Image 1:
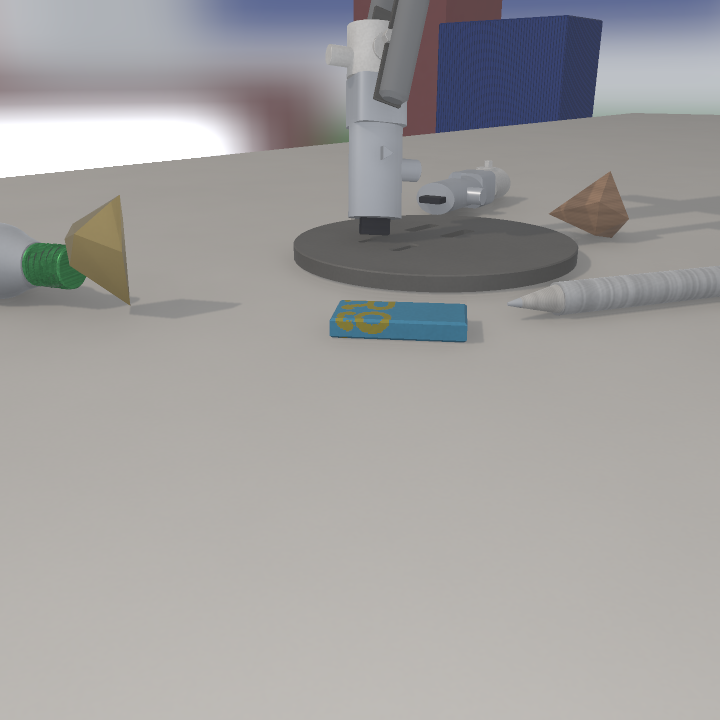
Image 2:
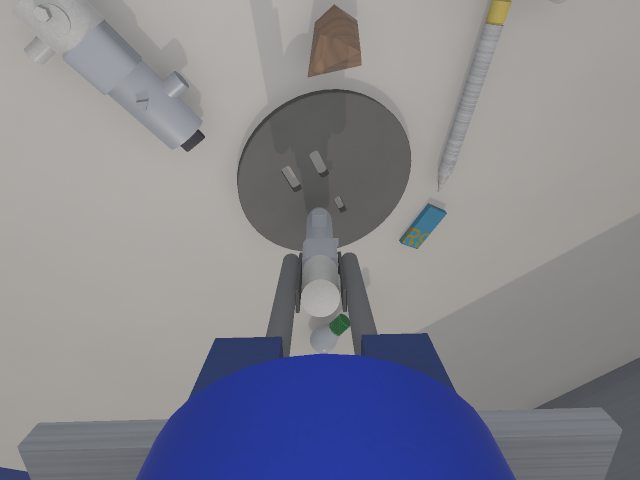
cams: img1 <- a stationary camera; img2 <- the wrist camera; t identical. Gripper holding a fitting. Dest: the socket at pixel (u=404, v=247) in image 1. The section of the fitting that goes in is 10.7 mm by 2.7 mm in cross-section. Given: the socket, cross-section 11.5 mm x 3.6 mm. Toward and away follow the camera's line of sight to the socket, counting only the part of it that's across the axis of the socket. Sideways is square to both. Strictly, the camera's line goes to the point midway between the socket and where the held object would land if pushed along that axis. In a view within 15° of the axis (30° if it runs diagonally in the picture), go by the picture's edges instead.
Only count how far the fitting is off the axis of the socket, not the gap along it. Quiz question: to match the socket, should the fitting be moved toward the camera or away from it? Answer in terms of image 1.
Toward it
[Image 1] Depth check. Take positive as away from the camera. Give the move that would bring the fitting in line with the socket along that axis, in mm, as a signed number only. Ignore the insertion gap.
-9.8
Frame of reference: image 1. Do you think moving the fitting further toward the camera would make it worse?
No
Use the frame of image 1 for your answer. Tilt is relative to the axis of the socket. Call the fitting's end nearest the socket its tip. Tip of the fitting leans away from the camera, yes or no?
No
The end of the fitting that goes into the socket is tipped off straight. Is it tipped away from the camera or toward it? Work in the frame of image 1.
toward
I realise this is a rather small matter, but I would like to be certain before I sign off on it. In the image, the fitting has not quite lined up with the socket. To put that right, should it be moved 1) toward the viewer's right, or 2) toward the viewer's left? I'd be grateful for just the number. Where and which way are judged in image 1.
1
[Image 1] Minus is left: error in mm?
-9.8 mm
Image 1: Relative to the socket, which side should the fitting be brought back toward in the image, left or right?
Right
